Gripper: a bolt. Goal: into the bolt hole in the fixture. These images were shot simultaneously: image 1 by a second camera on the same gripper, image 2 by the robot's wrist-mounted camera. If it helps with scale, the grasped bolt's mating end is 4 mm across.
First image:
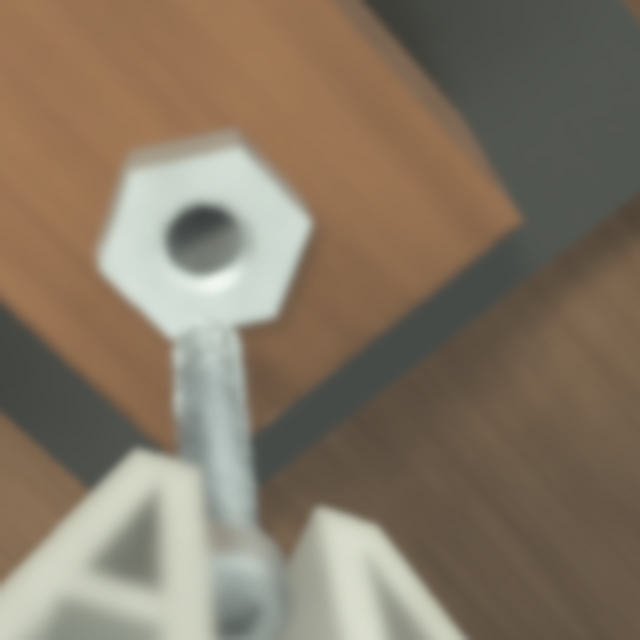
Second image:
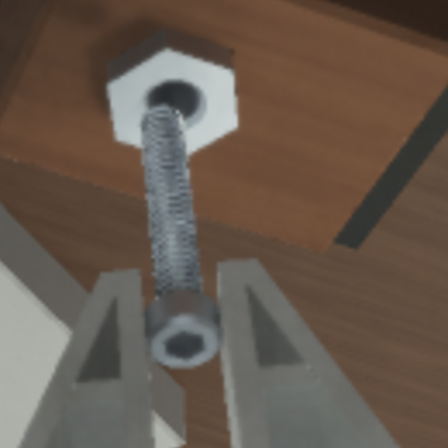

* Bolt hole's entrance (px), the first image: (204, 245)
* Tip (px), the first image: (206, 346)
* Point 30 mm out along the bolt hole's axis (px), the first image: (250, 503)
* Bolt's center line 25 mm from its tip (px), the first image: (222, 579)
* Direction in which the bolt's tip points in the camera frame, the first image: [-0.03, -0.48, 0.88]
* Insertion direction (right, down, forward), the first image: [-0.07, -0.49, 0.87]
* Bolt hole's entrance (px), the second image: (173, 106)
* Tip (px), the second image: (161, 120)
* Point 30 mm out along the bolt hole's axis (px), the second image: (182, 337)
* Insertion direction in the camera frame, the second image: [0.05, -0.76, 0.65]
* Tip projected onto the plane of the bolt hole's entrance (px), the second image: (160, 76)
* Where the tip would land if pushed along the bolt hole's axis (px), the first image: (199, 300)

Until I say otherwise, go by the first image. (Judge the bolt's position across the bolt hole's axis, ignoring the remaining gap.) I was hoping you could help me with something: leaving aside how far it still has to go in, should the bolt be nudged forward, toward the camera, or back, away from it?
forward

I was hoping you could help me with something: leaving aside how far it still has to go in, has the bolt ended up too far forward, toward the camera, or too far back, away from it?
back

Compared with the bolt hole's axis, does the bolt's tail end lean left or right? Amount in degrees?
Left, 2°

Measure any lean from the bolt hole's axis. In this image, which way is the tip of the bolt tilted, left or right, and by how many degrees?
Right, 2 degrees

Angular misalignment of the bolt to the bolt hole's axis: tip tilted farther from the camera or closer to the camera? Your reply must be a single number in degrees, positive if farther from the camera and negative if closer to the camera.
1

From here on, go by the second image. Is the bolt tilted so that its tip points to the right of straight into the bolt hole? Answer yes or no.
no

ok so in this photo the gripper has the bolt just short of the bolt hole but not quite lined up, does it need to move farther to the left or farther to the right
farther to the right

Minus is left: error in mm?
-1.2 mm
